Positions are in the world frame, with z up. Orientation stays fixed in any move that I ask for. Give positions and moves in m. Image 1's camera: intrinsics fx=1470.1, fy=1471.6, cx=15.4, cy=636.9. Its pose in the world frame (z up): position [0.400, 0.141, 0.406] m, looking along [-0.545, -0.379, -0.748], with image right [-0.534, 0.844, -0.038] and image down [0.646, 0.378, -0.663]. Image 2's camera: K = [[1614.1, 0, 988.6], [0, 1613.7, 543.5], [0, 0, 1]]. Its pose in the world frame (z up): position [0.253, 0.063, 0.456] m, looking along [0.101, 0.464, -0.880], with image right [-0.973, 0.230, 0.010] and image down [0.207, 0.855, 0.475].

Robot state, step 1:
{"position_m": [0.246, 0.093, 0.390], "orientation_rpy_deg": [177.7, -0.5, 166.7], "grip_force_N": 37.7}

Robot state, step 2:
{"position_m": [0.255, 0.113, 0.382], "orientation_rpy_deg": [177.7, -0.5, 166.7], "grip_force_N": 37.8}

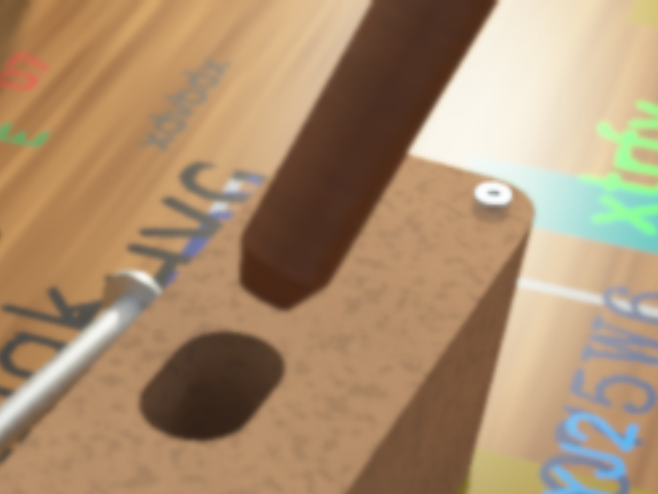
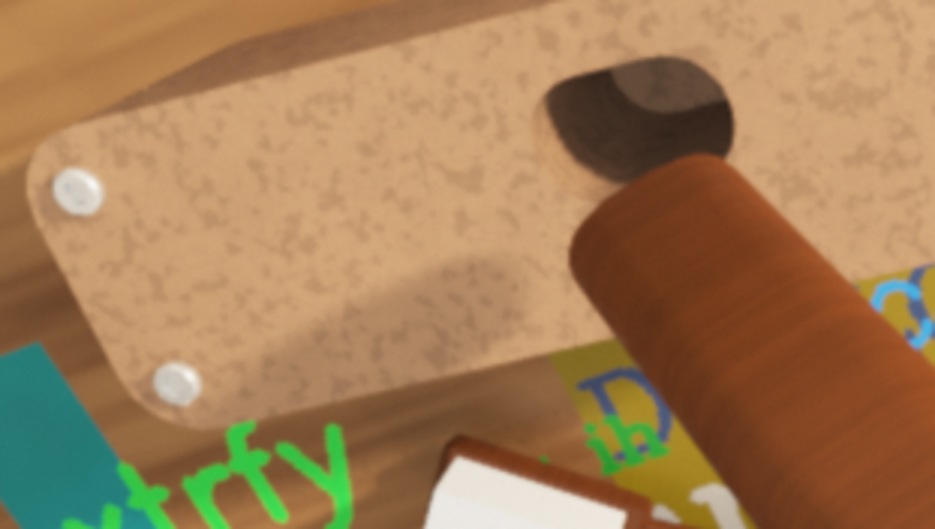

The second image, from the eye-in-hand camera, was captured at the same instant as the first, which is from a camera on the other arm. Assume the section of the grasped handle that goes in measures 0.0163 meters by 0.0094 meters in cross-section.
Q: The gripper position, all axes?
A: [0.255, 0.113, 0.382]
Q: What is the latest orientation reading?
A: [177.7, -0.5, 166.7]
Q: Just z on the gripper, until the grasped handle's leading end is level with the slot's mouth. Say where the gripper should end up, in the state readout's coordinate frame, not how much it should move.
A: [0.255, 0.113, 0.370]
